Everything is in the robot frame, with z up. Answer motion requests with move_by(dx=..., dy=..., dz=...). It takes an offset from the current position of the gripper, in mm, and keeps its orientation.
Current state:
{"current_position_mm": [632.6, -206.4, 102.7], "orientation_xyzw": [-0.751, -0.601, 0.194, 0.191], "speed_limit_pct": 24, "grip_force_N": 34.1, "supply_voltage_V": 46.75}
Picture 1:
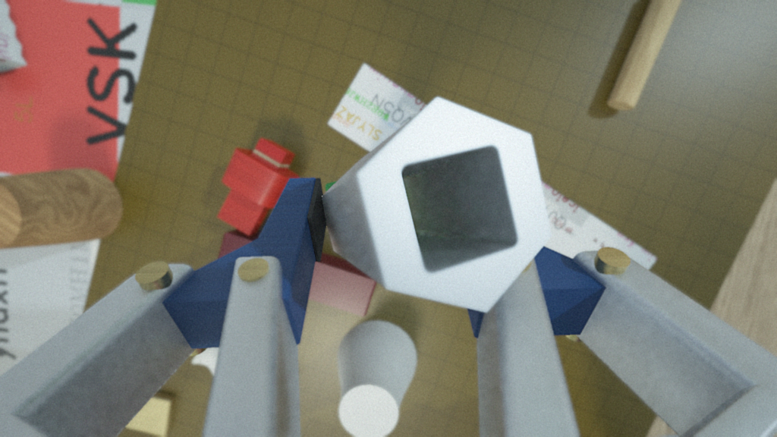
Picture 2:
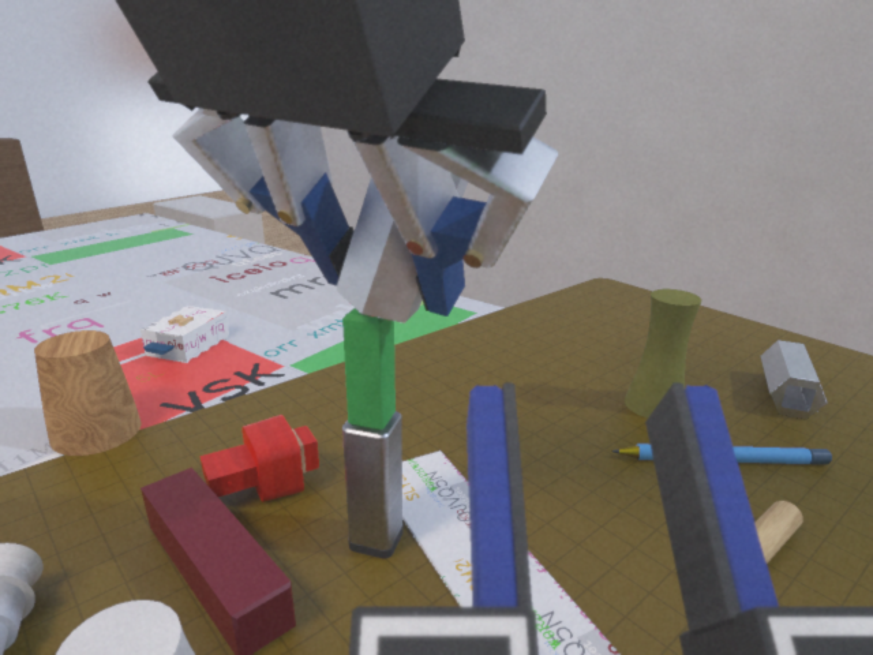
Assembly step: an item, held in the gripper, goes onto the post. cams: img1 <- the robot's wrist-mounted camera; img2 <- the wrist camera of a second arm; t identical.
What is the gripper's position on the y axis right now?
-206.4 mm

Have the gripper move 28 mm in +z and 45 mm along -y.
move_by(dx=0.0, dy=-45.0, dz=28.0)
